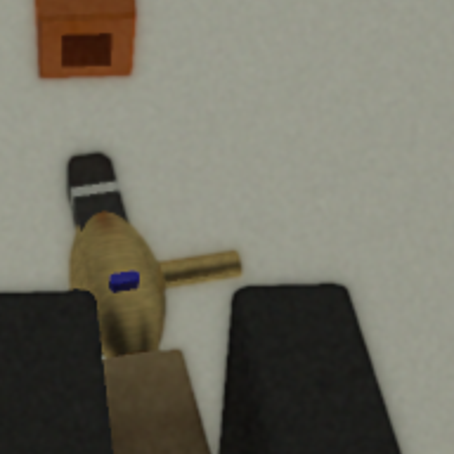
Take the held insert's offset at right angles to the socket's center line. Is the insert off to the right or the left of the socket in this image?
The left

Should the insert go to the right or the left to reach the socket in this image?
The right

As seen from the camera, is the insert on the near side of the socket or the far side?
far

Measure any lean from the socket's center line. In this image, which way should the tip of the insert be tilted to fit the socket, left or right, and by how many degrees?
Right, 8 degrees

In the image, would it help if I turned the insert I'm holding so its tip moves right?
Yes

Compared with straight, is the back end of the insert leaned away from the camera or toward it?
Away from the camera

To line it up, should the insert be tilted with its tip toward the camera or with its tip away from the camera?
Tilt it 3° with its tip away from the camera.
